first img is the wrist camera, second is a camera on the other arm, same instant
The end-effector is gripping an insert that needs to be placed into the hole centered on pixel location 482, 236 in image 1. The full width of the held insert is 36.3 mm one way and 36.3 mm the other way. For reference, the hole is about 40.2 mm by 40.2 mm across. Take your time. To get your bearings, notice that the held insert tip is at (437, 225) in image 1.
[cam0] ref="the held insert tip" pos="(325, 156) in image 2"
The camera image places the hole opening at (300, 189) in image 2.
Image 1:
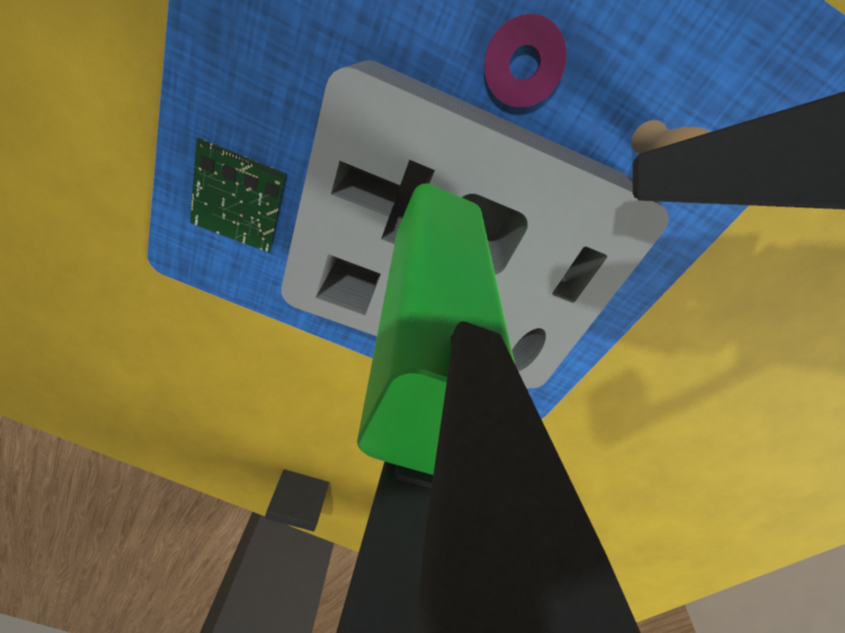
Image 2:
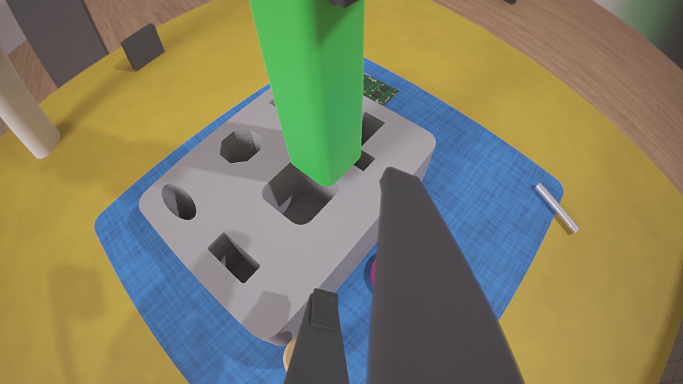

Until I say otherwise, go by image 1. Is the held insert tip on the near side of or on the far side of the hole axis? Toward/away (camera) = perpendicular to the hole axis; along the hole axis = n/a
Near side
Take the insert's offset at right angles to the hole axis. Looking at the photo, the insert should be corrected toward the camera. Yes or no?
No
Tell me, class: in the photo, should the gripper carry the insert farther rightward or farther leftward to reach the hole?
It should carry it farther rightward.
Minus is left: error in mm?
-23.2 mm
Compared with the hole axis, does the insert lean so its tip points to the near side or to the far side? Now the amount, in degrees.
Near side, 1 deg
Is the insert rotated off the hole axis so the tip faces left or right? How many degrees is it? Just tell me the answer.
Left, 3 deg
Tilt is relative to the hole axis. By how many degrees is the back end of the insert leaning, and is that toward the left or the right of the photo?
3°, toward the right.
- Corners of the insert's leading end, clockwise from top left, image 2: (288, 160), (323, 128), (363, 153), (327, 189)
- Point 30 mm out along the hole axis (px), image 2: (294, 161)
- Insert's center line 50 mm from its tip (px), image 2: (319, 101)
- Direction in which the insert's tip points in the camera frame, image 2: [0.03, 0.49, 0.87]
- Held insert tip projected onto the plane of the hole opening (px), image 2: (326, 164)
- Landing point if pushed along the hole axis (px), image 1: (438, 218)
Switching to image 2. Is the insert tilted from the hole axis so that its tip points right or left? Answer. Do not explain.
Right
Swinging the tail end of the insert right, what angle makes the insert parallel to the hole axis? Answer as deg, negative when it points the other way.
+2
